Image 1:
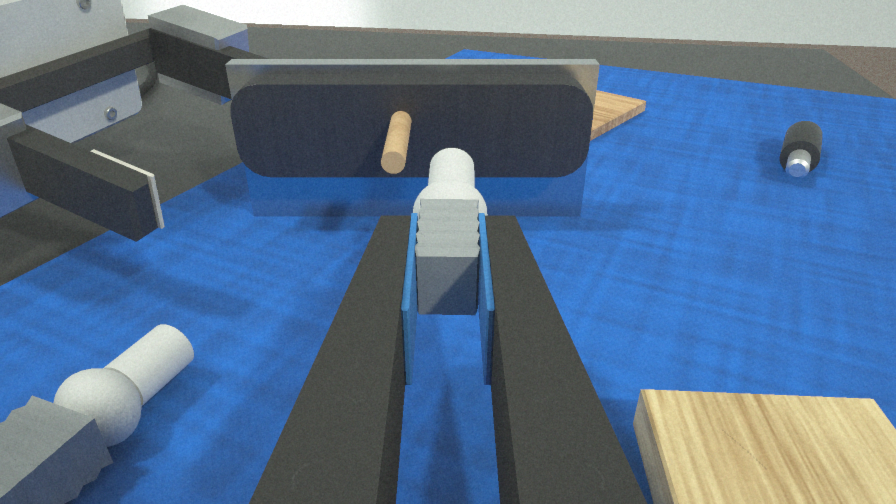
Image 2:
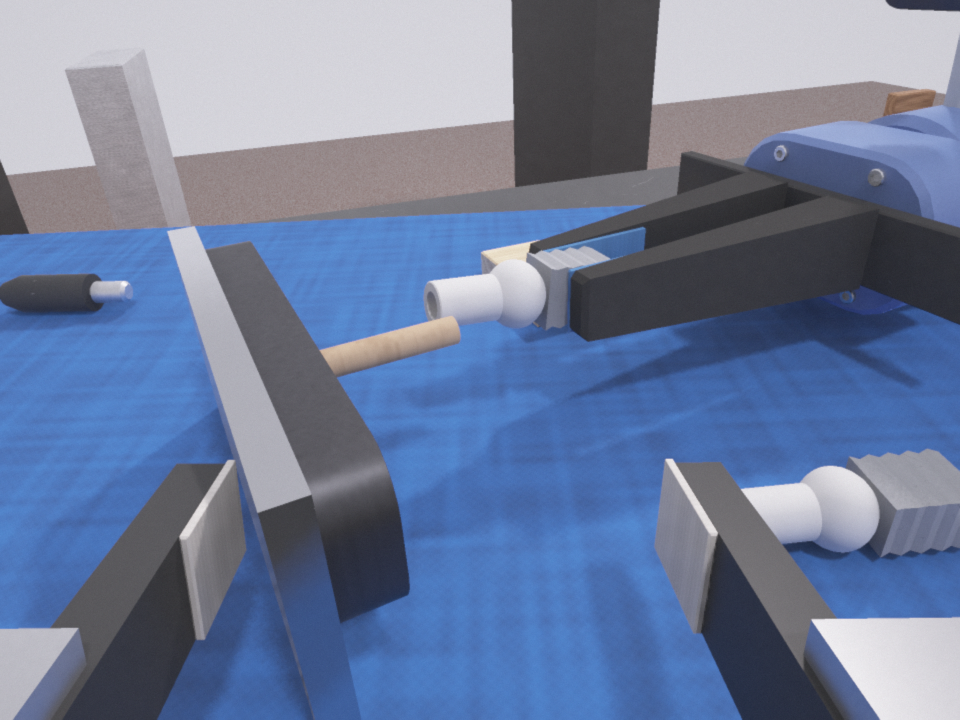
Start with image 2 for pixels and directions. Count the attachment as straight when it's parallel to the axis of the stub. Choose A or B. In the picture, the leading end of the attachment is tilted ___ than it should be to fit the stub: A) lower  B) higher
B
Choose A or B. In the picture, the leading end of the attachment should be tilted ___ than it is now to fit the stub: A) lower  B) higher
A
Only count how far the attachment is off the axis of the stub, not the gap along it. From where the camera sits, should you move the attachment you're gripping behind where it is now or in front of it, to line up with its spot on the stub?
In front
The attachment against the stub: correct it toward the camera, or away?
toward the camera
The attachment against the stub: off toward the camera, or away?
away
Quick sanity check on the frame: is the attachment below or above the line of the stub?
Above
